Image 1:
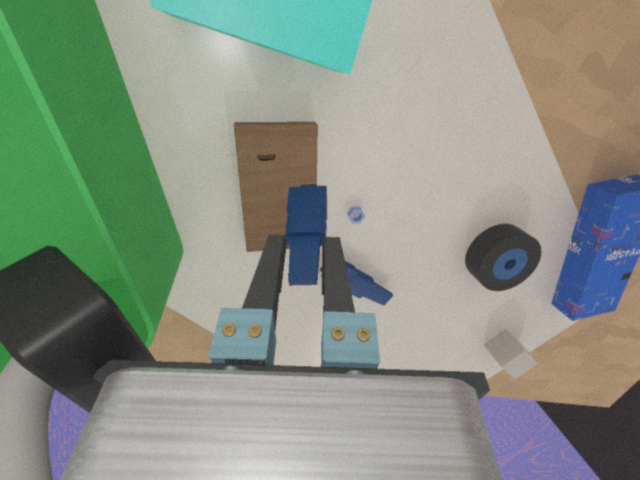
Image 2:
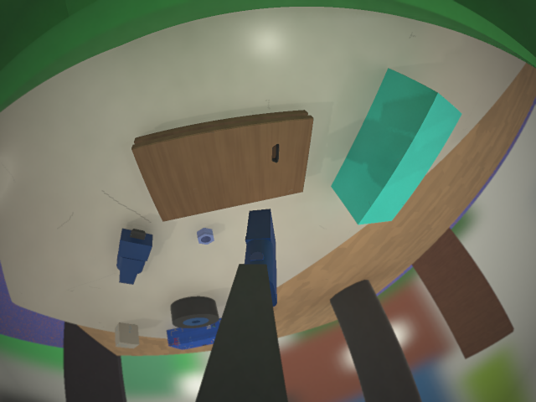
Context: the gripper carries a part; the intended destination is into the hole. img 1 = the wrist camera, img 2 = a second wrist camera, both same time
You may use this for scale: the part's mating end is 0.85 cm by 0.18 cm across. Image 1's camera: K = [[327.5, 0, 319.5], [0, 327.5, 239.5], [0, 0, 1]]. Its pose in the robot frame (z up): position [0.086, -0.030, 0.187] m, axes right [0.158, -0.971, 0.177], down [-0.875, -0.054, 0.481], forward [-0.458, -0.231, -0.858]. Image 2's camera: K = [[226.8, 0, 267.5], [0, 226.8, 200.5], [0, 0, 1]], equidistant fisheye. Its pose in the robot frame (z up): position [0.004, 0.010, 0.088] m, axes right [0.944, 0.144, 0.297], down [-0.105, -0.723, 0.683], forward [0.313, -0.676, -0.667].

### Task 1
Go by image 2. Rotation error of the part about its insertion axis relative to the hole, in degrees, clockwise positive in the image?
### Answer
-7
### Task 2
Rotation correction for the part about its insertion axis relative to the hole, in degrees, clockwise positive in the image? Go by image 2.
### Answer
+7
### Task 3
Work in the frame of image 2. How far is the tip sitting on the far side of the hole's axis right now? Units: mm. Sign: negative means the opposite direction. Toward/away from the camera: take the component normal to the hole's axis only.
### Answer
15.9
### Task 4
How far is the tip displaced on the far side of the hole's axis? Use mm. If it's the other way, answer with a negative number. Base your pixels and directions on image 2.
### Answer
15.9
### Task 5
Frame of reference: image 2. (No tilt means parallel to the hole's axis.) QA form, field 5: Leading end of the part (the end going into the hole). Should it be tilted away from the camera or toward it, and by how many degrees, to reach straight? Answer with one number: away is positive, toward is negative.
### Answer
-16°
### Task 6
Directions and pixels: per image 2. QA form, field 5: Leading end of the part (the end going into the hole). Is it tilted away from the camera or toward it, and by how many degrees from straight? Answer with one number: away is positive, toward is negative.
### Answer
16°
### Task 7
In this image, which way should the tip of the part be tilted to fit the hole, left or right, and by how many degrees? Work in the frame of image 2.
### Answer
Left, 13 degrees
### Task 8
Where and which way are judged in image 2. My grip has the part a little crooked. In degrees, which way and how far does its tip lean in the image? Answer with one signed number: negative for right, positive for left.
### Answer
-13°
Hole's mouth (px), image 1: (266, 157)
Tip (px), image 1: (309, 185)
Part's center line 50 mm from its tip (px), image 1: (304, 259)
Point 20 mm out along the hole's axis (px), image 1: (268, 168)
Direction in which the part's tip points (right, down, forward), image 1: [0.02, -0.73, 0.68]
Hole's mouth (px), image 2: (275, 153)
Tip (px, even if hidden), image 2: (263, 218)
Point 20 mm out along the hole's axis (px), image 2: (292, 182)
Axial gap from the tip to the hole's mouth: 17.0 mm
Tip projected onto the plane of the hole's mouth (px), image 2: (253, 192)
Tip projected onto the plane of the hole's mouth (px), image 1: (304, 175)
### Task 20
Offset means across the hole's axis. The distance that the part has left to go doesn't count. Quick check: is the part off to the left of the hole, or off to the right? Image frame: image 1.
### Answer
It's off to the right.
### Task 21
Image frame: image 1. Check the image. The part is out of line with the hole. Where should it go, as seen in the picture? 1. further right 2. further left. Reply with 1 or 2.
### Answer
2
